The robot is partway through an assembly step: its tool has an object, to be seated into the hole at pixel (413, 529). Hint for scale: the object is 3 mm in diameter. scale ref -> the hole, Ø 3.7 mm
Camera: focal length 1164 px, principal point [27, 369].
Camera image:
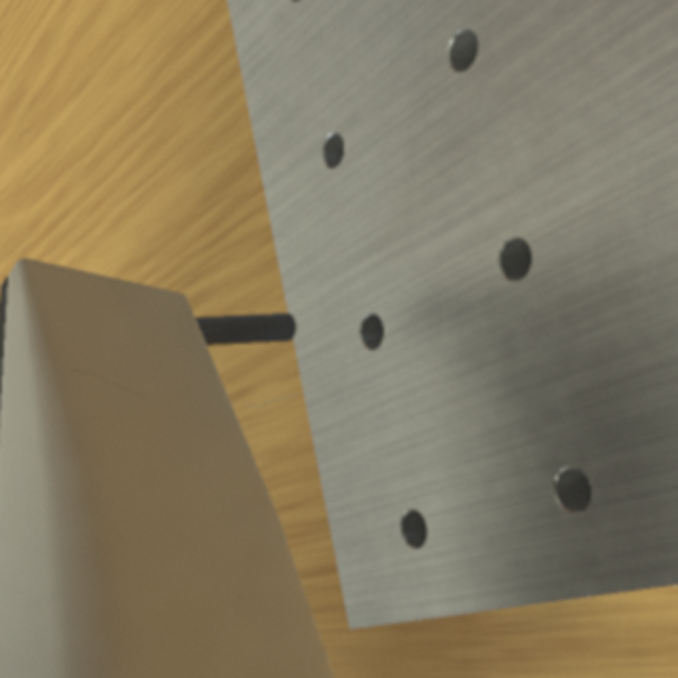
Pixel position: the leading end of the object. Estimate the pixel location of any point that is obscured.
[289, 326]

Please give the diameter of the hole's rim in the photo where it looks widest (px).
38

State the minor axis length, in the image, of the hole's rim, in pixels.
25

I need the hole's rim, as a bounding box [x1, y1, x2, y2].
[401, 510, 426, 547]

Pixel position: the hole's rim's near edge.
[426, 529]

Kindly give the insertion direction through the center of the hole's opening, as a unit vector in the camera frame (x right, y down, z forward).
[0.93, -0.03, 0.37]

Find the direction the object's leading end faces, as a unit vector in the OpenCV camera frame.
[0.92, -0.06, 0.38]

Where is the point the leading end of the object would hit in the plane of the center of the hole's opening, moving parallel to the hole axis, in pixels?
[353, 325]

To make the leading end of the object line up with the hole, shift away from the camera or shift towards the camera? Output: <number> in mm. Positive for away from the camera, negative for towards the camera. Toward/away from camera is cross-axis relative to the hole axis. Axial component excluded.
-7.0

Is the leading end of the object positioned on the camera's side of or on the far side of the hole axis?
far side

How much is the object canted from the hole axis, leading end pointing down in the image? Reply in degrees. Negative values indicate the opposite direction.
-2

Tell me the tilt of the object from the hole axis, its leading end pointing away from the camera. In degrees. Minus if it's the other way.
+1
